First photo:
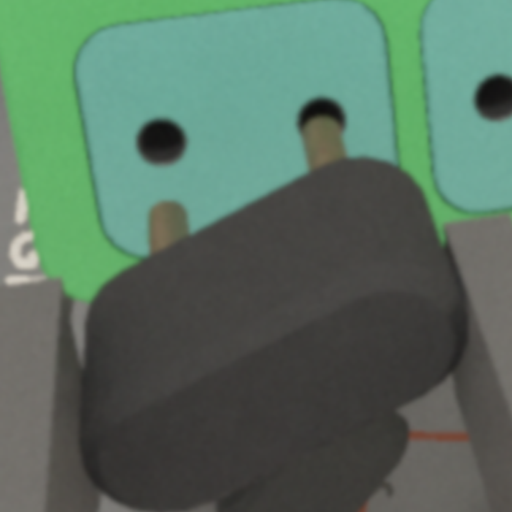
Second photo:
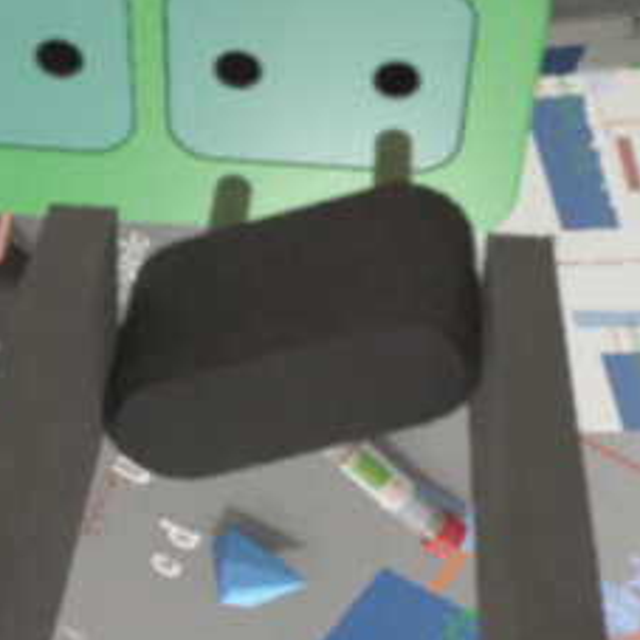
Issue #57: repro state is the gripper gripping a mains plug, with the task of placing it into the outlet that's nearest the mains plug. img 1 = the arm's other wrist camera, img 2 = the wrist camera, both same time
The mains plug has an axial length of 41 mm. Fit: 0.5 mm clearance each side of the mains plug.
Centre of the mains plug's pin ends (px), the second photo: (313, 165)
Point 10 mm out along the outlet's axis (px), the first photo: (245, 158)
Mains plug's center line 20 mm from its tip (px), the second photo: (302, 268)
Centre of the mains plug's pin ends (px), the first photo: (244, 174)

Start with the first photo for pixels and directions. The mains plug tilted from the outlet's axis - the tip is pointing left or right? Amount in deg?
1° left
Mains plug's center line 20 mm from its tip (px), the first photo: (257, 272)
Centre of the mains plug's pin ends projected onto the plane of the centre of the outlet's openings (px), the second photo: (320, 76)
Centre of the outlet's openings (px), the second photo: (317, 75)

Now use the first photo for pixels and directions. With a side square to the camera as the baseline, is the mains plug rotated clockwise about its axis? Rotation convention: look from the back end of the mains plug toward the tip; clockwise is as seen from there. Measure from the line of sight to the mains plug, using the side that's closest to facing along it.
No
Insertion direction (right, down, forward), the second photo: [0.02, -0.66, 0.75]

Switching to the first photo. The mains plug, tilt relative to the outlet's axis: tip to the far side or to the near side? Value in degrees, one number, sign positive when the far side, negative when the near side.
-10

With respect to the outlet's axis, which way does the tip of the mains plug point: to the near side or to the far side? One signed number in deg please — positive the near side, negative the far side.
10

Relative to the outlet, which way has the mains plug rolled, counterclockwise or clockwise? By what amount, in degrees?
23° counterclockwise

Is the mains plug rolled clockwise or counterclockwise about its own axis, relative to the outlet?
Counterclockwise
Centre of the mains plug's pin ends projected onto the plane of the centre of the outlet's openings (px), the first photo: (238, 130)

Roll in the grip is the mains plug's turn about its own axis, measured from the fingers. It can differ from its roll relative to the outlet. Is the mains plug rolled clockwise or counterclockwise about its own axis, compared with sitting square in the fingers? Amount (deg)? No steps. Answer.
23° counterclockwise

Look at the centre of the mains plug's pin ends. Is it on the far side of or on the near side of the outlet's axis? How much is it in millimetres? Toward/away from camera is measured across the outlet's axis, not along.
0.2 mm to the near side
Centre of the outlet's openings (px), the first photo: (241, 131)
